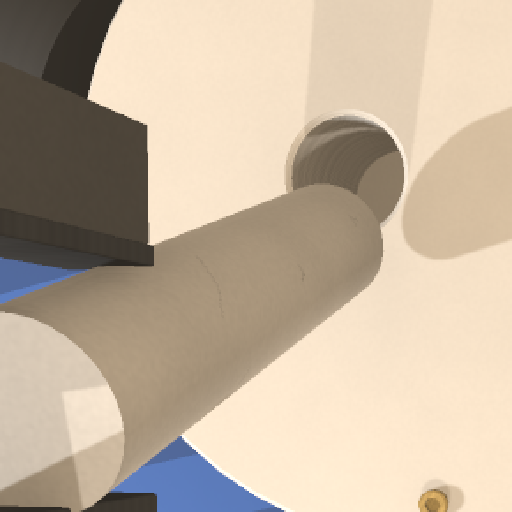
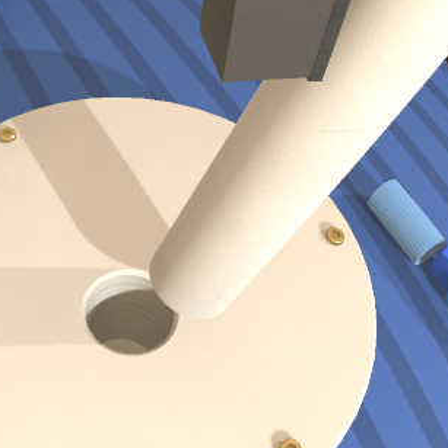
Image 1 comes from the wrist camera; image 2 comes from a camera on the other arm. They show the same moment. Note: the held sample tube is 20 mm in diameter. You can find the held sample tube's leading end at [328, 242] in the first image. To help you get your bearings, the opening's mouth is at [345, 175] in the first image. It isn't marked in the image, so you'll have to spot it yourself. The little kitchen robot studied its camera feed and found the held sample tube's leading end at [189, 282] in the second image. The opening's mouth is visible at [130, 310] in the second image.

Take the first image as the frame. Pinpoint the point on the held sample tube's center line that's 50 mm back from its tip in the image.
[196, 318]
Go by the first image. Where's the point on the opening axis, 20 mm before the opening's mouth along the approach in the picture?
[304, 156]
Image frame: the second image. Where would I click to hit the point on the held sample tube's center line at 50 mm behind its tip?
[307, 124]
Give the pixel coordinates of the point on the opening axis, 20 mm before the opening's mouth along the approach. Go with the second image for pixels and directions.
[136, 265]
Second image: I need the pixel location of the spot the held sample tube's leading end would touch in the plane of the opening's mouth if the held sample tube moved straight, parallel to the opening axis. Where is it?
[182, 304]
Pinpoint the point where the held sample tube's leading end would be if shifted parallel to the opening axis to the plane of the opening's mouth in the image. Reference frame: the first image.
[348, 246]
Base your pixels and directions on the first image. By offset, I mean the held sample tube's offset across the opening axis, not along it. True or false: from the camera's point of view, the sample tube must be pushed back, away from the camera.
True
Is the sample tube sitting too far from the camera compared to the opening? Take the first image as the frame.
No
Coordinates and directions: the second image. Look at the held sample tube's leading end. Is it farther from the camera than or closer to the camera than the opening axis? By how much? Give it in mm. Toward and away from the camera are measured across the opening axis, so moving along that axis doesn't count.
Farther, 5.0 mm
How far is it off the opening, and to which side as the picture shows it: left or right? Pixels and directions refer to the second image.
11.7 mm to the right
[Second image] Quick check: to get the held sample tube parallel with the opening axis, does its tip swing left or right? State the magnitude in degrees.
Right, 14°
